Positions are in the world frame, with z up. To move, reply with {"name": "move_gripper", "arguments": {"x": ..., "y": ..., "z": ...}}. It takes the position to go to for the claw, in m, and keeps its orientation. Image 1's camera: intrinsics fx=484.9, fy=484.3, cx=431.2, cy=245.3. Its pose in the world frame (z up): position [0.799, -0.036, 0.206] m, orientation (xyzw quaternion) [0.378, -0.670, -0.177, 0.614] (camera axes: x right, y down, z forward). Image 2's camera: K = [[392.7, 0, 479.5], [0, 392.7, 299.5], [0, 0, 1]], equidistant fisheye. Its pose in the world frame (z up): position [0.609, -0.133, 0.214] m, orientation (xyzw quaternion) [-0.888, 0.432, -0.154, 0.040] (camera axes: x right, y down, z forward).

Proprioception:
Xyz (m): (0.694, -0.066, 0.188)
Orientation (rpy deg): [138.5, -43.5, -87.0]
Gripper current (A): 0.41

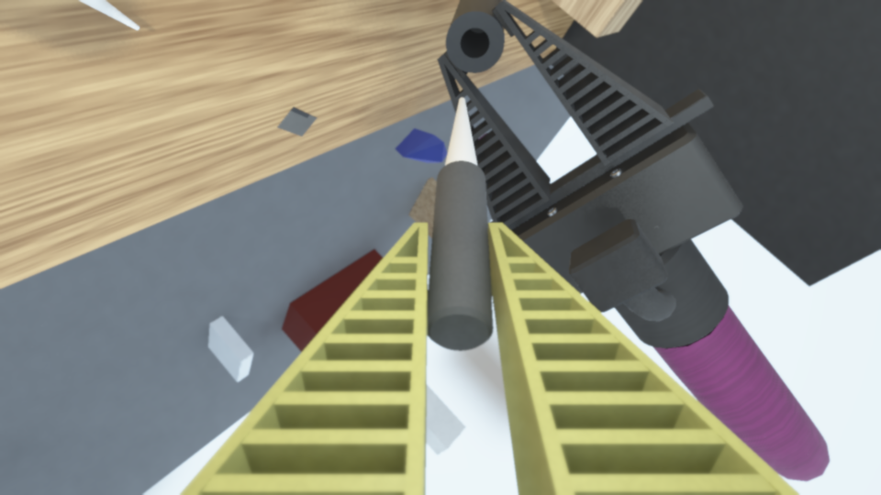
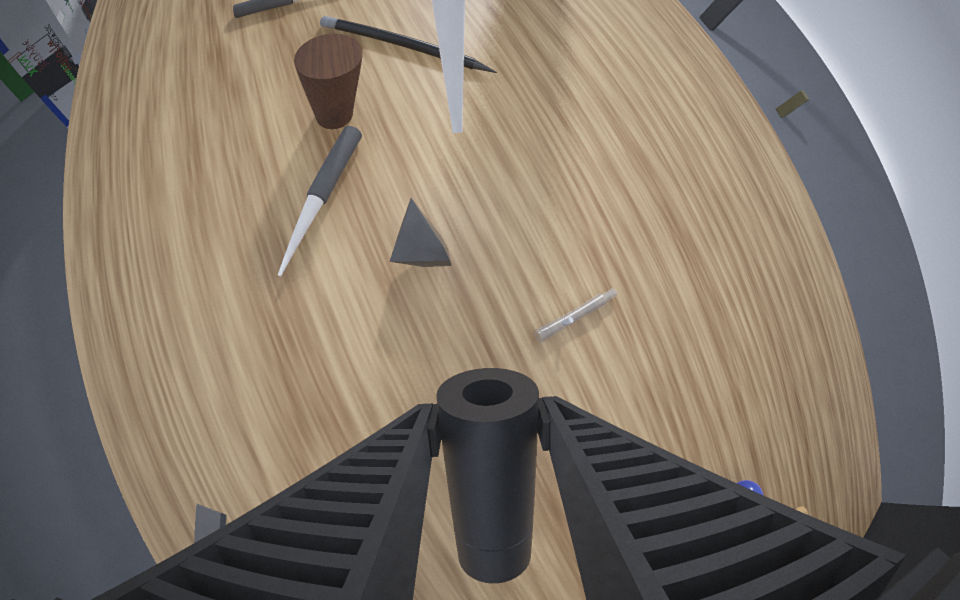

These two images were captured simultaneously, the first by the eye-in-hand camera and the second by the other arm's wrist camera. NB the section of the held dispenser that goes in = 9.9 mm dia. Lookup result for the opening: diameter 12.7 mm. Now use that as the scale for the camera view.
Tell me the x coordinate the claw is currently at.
0.694 m

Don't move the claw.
{"name": "move_gripper", "arguments": {"x": 0.694, "y": -0.066, "z": 0.188}}

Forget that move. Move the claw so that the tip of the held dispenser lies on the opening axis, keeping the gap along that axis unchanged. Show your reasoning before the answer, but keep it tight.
Now at (0.694, -0.066, 0.188)
Move by (0.003, -0.002, -0.001)
x: 0.694 + 0.003 = 0.697
y: -0.066 - 0.002 = -0.068
z: 0.188 - 0.001 = 0.187
=> {"name": "move_gripper", "arguments": {"x": 0.697, "y": -0.068, "z": 0.187}}
